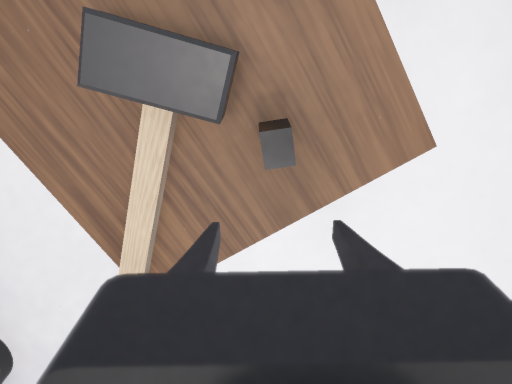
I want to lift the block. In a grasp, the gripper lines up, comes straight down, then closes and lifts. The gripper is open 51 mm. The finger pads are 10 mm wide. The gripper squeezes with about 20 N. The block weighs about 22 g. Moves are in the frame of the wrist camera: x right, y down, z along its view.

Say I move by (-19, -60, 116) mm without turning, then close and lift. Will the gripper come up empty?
Yes

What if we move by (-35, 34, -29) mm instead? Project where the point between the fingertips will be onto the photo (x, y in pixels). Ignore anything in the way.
(185, 331)

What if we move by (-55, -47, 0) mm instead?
(154, 125)
